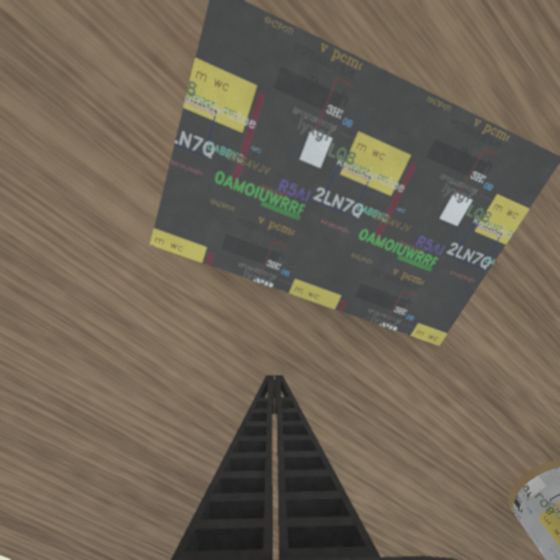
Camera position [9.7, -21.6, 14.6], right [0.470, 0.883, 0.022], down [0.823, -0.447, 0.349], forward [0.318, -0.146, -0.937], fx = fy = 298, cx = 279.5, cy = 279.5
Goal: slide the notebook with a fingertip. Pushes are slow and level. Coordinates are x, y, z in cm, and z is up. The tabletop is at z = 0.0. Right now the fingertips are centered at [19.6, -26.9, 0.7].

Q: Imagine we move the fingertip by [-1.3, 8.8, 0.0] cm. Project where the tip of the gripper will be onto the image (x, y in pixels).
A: [412, 293]

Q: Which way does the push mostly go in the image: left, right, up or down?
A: right

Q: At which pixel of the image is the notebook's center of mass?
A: [345, 201]

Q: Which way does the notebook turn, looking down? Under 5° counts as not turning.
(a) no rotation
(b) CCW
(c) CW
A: b
